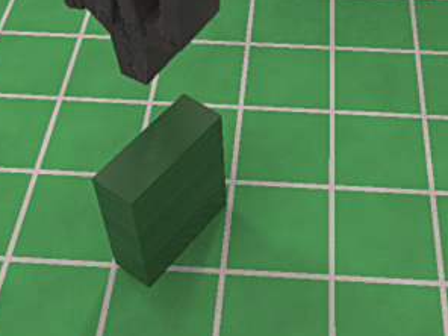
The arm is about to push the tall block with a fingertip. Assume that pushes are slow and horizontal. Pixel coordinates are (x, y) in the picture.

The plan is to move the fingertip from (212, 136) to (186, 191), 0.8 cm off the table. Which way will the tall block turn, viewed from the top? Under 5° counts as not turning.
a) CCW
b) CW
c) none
c
